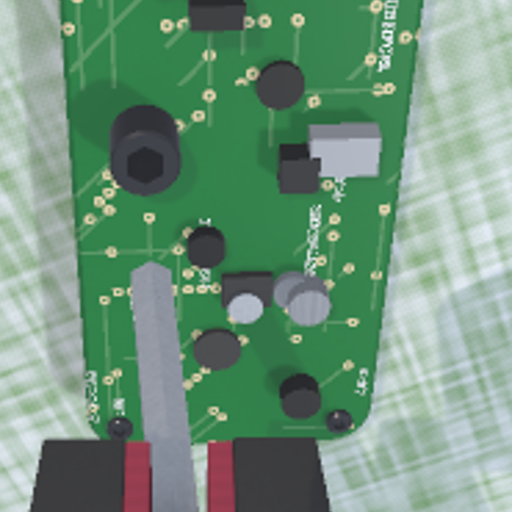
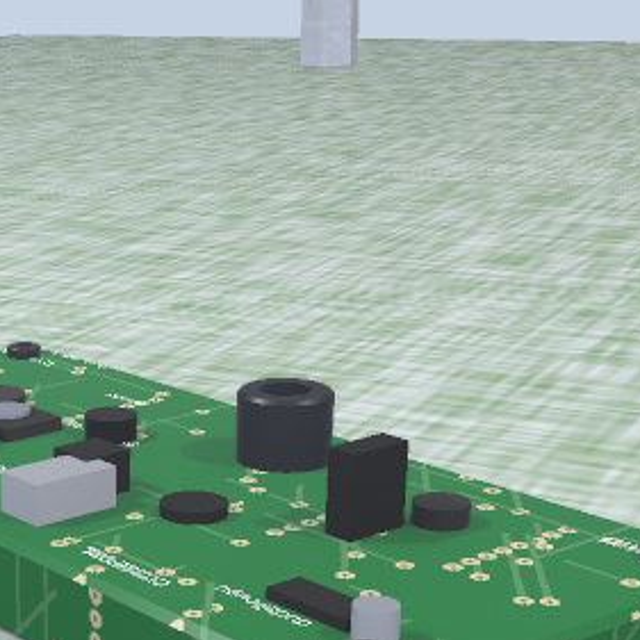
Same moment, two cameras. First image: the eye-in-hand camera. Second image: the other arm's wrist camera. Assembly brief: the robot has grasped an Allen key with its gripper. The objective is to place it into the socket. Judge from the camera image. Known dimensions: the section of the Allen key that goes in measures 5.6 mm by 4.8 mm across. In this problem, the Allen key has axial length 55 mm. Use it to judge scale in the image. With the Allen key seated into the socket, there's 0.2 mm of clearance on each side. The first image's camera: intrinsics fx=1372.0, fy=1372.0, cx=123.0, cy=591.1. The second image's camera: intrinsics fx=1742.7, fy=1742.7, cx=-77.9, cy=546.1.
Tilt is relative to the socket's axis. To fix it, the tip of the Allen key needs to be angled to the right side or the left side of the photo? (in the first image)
It needs to be angled to the right side.
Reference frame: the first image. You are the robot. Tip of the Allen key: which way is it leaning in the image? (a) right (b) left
b
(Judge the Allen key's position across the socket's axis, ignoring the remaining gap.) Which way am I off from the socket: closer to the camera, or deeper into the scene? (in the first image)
Closer to the camera.
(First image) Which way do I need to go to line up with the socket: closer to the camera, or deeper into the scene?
Deeper into the scene.
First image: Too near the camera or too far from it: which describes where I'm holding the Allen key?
Too near the camera.
